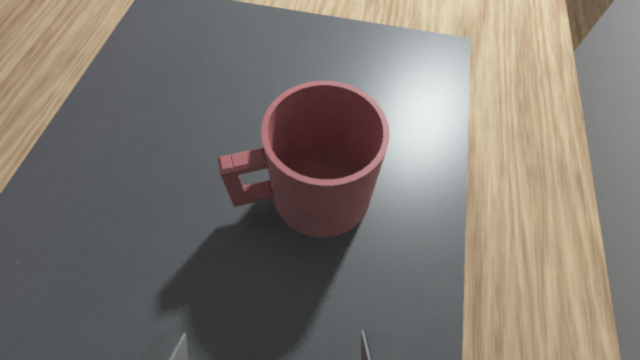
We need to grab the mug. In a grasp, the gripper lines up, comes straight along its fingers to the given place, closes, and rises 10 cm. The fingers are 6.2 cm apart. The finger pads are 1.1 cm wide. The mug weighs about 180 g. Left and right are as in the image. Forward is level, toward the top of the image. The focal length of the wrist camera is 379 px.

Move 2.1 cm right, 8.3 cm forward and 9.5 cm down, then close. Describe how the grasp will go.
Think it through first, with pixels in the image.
Open fingertips: (278, 227) and (369, 226)
Their height above the table: 1.5 cm
Way in: clear.
The fingers overlap it by 1.0 cm from their tips.
They meet a corner or a slope.
That's too steep for friction to hold.
Answer: It slips out as the fingers close.

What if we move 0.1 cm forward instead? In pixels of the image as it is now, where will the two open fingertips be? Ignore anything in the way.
(187, 342) and (360, 339)

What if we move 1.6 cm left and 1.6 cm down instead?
(159, 350) and (316, 347)
